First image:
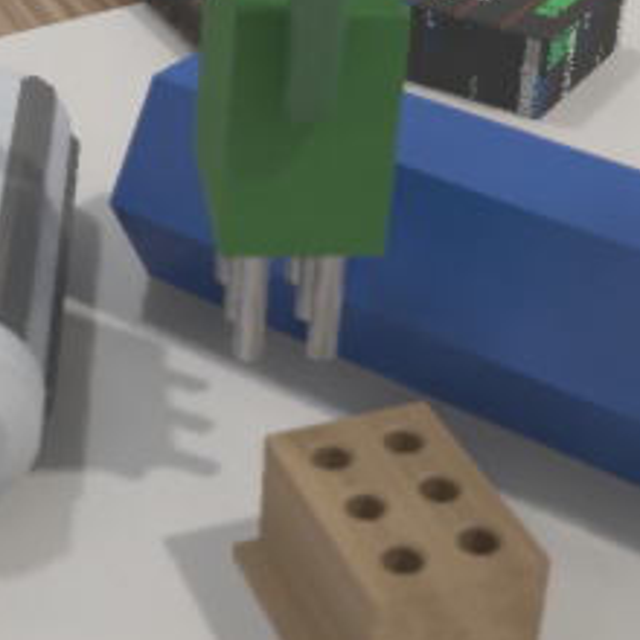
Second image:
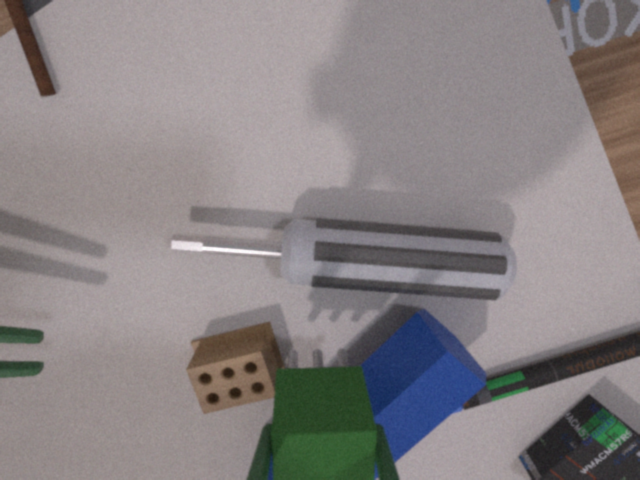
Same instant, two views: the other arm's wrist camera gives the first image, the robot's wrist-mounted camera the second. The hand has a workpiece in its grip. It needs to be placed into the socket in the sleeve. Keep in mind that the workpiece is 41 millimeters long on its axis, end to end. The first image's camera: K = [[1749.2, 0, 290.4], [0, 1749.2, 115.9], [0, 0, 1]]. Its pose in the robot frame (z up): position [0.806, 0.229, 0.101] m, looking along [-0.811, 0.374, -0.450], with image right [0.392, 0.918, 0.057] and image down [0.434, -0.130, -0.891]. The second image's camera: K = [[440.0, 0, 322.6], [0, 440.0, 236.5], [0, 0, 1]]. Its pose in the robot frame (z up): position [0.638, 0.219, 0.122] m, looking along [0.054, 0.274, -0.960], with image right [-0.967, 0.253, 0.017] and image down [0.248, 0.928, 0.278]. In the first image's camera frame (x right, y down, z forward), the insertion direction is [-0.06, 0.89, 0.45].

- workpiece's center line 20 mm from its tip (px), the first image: [288, 151]
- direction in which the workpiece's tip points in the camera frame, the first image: [-0.08, 0.91, 0.41]
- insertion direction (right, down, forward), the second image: [-0.02, -0.28, 0.96]
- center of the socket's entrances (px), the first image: [402, 494]
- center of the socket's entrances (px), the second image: [231, 383]

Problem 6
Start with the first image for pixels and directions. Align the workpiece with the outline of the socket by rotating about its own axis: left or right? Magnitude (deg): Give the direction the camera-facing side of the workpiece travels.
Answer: right, 15 deg
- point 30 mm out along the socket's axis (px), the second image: [211, 449]
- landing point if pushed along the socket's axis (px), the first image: [272, 330]

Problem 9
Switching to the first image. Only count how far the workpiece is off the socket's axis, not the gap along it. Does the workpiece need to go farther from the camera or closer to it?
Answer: Closer to the camera, by 26 mm.

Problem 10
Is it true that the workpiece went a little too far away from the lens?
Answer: Yes
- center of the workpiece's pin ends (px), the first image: [273, 313]
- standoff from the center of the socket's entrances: 2 mm

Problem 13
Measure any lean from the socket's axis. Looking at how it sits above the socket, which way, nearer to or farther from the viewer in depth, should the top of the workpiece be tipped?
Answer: Toward the viewer

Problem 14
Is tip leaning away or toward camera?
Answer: toward

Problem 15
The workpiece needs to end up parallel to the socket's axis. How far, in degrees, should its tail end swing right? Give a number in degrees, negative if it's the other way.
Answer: -1

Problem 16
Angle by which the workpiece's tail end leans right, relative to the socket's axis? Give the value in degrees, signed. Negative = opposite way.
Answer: 1

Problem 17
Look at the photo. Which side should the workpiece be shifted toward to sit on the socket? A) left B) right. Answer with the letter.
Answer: B
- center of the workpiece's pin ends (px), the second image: [317, 363]
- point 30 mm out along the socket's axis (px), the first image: [430, 229]
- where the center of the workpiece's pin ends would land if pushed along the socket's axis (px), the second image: [317, 360]
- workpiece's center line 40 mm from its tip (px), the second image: [324, 459]

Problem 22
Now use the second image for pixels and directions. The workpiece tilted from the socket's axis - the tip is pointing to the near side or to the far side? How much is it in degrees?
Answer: near side, 1 deg
